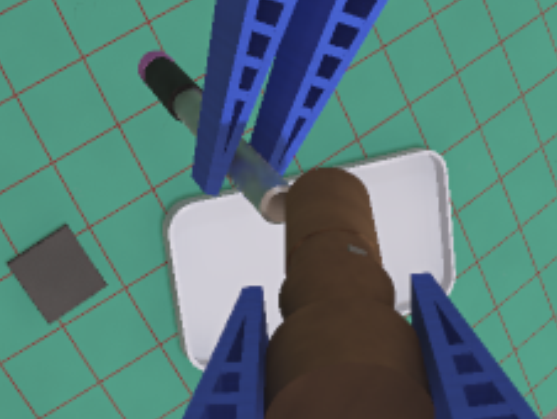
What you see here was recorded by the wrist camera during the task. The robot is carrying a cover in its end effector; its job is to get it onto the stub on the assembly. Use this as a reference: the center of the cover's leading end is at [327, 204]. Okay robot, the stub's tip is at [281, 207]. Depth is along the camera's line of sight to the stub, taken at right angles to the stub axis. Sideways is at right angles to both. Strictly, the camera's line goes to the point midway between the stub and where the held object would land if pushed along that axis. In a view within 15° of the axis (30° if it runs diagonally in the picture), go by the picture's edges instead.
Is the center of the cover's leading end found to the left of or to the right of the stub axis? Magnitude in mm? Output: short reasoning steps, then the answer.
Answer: Leading end at [327, 204], stub at [281, 207]
Gap along the axis ≈ 3.8 mm
Pushed straight on, it lands at [319, 197]
Its miss has a component of 33.5 px to the right
Scale that way ≈ 4.94 px/mm
Offset = 33.5 / 4.94 = 6.8 mm
Answer: 6.8 mm right
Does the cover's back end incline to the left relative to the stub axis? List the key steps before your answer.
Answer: Leading end at [327, 204]
50 mm back along its center line: [343, 358]
If it were straight, that would be at [456, 325]
The difference has a component of 102.3 px to the left
At about 6.55 px/mm, that's 102.3 / 6.55 = 15.6 mm
Its back end leans asin(15.6 / 50) = 18° that way, so its leading end points to the right
Answer: Yes
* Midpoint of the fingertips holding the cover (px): [338, 308]
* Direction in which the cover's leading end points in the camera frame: [0.00, -0.28, 0.96]
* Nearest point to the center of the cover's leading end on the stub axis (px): [288, 214]
